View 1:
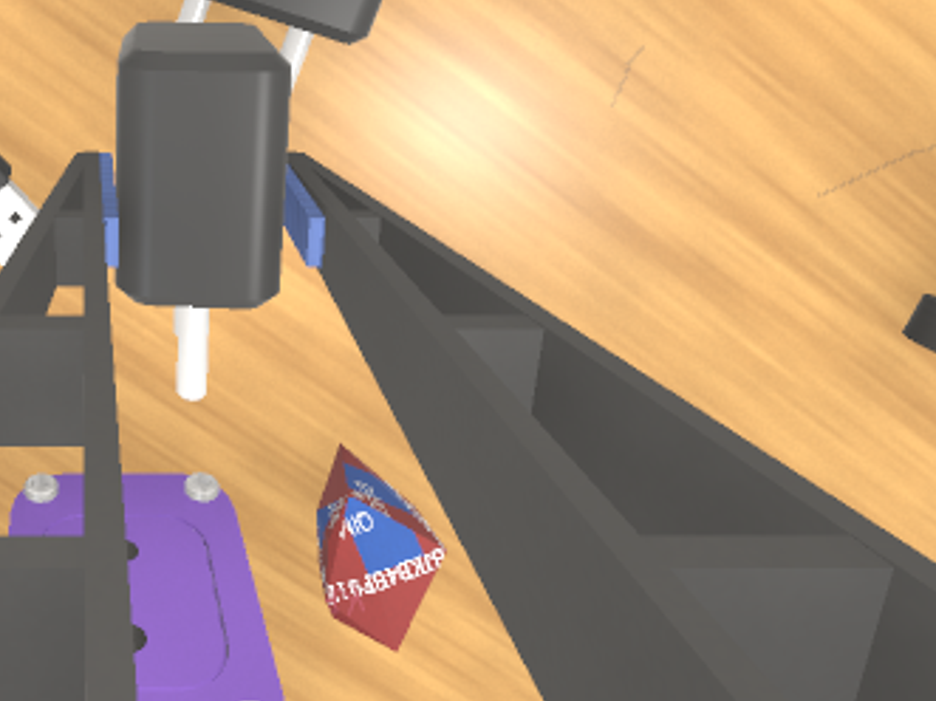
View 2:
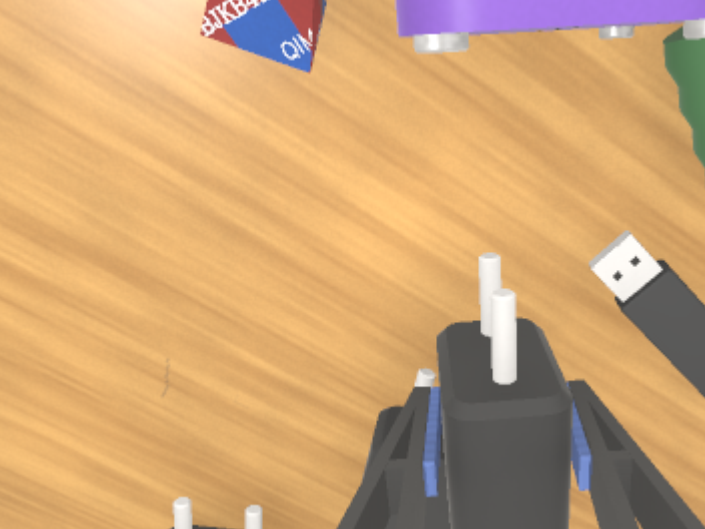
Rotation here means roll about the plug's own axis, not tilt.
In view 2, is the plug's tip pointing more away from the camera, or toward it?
toward

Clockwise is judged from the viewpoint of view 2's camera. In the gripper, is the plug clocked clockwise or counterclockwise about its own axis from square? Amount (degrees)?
5° counterclockwise
